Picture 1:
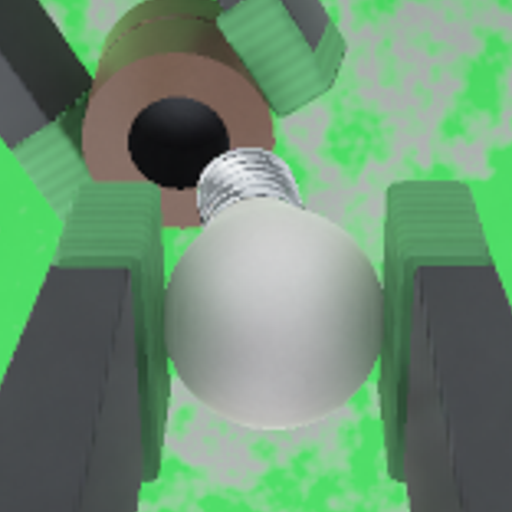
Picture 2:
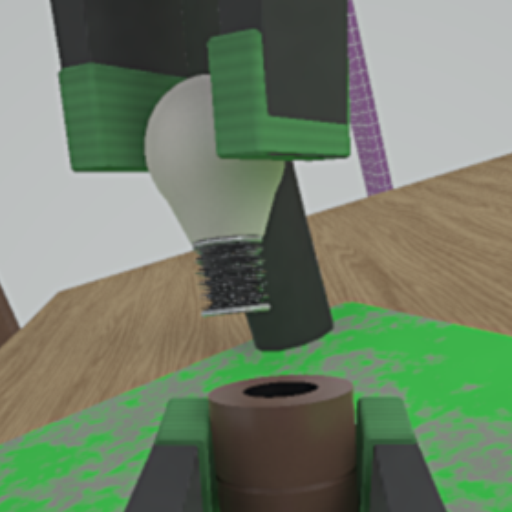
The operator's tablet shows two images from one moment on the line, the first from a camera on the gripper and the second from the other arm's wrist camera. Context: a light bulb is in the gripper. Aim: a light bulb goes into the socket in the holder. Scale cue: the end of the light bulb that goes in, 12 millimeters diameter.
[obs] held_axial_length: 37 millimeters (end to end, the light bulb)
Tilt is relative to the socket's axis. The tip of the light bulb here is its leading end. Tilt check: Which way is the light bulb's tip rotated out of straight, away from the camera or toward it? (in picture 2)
The tip is rotated 6.2° toward the camera.

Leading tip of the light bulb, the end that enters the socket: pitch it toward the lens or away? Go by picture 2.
Away

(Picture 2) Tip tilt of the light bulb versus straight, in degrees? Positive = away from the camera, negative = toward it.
-6.2°

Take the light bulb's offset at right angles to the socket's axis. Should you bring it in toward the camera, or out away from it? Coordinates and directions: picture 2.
In toward the camera

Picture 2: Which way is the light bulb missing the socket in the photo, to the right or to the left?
It's missing it to the left.

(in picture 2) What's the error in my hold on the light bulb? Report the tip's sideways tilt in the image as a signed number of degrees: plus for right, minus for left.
2.2°
